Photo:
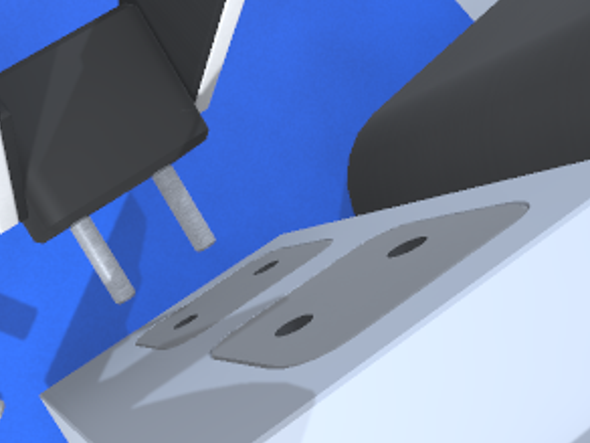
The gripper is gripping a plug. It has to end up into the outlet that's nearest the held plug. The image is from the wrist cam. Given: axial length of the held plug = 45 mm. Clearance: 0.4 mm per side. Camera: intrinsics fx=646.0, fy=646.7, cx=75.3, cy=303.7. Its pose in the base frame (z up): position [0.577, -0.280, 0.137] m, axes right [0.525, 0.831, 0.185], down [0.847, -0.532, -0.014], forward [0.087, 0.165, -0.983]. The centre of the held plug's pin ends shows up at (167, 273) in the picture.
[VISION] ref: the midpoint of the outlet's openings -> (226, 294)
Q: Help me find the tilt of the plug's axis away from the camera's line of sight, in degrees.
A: 83.4 degrees

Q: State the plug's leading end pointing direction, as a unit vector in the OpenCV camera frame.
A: [0.53, 0.85, 0.08]

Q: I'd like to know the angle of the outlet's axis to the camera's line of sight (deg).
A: 79.0 degrees

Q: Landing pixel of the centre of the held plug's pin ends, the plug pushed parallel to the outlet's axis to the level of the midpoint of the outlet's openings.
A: (190, 311)

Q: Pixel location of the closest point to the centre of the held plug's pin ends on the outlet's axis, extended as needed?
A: (202, 254)

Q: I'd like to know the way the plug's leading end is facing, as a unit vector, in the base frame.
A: [1.00, 0.00, 0.01]

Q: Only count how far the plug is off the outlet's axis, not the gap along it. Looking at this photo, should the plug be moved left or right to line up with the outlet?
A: It should be moved right.

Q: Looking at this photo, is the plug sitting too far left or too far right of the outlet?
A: It's sitting too far left.

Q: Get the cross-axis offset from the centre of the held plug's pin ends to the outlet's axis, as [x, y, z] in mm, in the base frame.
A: [0.0, 6.0, 5.2]

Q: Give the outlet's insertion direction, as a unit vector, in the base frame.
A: [1.00, 0.00, 0.00]

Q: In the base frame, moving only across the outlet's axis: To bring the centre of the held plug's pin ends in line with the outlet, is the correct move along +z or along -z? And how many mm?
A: +z, 5 mm

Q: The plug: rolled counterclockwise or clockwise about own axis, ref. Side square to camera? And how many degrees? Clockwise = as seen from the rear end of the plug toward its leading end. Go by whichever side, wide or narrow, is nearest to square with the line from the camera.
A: counterclockwise, 17.5 degrees

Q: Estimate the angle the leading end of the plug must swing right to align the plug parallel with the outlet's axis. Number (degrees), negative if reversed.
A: -0.2

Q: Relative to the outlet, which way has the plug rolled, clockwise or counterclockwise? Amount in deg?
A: clockwise, 0.4 degrees

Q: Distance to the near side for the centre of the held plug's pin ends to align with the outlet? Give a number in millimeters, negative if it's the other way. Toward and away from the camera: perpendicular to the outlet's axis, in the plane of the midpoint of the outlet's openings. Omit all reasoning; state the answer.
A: 3
